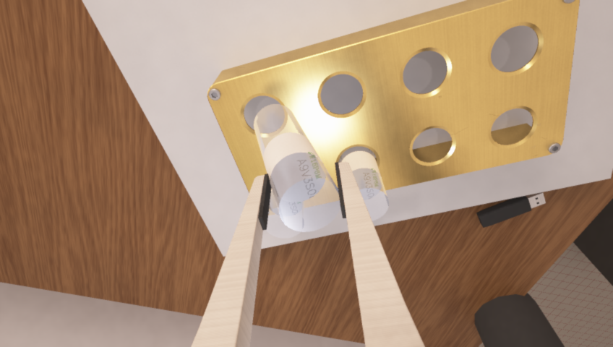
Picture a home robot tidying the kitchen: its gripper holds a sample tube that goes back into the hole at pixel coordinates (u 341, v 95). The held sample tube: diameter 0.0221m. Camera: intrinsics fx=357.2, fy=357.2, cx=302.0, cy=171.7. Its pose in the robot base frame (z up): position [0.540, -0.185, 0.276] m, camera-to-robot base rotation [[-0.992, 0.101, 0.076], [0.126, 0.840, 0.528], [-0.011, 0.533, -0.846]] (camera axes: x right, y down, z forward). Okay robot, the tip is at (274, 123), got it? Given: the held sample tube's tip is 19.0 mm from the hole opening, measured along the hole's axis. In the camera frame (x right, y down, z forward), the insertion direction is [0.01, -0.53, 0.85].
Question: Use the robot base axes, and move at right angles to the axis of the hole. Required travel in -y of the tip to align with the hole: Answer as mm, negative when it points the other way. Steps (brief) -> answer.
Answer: Move right ≈ 36.3 mm, along [-0.99, 0.10, 0.00]
Move away from the camera ≈ -7.6 mm, along [0.10, 0.99, 0.00]
y: 36.3 × 0.1 + -7.6 × 0.99 = -3.9 mm
Answer: 3.9
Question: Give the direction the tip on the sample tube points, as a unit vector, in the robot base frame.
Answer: [0.24, 0.02, -0.97]
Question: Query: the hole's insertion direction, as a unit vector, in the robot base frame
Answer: [0.00, 0.00, -1.00]
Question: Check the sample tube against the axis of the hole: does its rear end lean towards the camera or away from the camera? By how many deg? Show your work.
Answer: If it were straight, the sample tube would be seen about 25° from end-on
It's seen about 23° from end-on
Its rear end leans 25 - 23 = 2° towards the camera, so its tip points away from the camera
Answer: 2° towards
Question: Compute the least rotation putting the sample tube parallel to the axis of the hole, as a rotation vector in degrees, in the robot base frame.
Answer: [-1, 14, 0]
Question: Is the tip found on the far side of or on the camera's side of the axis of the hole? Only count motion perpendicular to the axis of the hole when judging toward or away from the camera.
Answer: Far side
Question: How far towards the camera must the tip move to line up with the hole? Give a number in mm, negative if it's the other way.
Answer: 7.6
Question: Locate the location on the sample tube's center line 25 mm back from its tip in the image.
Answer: (283, 143)
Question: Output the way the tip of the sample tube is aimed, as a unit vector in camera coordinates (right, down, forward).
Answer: [-0.23, -0.48, 0.85]
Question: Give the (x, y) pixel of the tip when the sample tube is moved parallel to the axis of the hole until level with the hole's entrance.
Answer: (277, 109)
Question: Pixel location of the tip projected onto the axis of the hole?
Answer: (345, 108)
